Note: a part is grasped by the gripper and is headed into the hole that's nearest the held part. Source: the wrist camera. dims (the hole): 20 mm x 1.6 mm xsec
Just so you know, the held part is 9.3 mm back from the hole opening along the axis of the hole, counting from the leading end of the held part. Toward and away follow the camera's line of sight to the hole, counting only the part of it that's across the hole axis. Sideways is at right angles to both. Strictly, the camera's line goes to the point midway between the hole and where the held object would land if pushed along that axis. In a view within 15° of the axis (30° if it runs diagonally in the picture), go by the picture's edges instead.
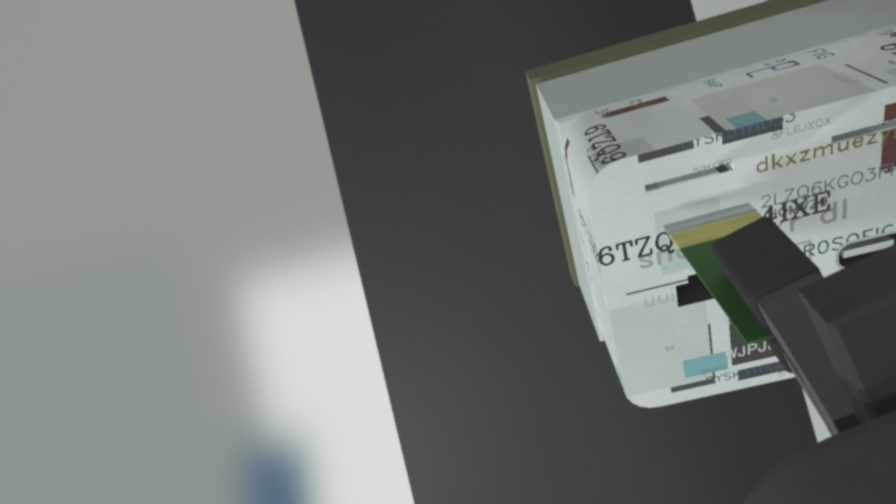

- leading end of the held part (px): x=705, y=215
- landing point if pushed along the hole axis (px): x=690, y=197
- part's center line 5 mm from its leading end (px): x=714, y=226
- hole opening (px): x=688, y=177
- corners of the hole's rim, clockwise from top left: x=645, y=185, x=732, y=163, x=732, y=169, x=646, y=191
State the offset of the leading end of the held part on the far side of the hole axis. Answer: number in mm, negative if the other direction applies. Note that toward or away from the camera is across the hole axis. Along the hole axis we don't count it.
4.7
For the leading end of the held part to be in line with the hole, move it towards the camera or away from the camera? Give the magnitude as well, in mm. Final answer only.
towards, 4.7 mm
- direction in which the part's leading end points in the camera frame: [-0.06, -0.52, 0.85]
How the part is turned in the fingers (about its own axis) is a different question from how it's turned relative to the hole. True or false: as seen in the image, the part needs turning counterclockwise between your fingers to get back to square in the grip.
True
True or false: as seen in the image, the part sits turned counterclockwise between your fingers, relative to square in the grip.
False
